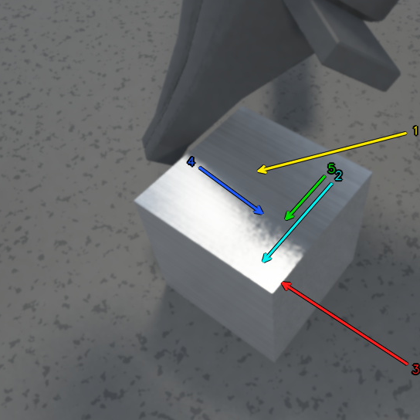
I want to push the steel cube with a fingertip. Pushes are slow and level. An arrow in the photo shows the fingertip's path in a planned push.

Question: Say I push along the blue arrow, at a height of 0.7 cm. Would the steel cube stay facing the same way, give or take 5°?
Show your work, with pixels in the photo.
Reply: The push goes from [199, 167] to [261, 212].
In the photo, it goes mostly right.
The center of mass is at [258, 233]. Projected to the push's height, it's at [260, 261].
The push's line passes above the center of mass.
Pushing right, above the center of mass, turns it clockwise.
Answer: No
